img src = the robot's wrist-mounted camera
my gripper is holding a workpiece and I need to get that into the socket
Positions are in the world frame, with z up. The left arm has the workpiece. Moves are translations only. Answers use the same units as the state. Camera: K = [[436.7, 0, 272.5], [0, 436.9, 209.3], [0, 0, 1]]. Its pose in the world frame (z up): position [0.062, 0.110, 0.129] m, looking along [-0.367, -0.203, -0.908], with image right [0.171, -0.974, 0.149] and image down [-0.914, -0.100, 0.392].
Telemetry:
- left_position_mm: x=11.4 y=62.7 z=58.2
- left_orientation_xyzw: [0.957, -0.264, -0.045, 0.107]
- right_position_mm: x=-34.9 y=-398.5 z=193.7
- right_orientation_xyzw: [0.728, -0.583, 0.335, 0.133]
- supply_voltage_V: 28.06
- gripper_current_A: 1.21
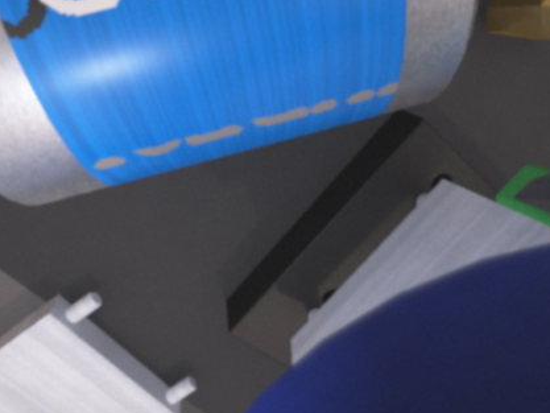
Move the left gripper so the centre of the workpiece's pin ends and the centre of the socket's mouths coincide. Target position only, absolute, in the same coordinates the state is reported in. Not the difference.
x=16.8 y=58.4 z=56.9
